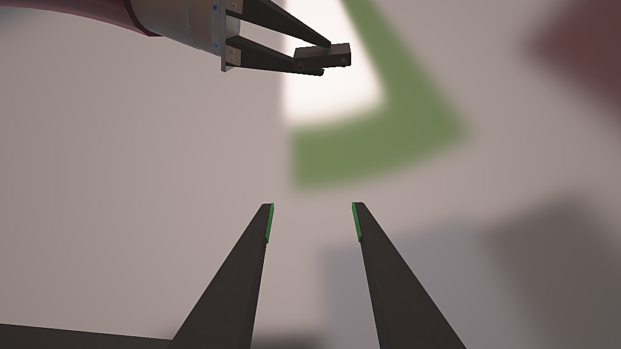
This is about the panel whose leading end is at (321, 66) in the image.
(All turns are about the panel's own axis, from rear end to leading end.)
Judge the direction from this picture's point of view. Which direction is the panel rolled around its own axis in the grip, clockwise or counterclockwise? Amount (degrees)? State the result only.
19 deg counterclockwise
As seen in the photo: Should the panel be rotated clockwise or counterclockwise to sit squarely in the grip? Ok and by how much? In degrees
19 deg clockwise
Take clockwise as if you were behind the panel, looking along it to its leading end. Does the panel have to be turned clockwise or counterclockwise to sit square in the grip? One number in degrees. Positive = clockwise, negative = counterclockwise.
-19
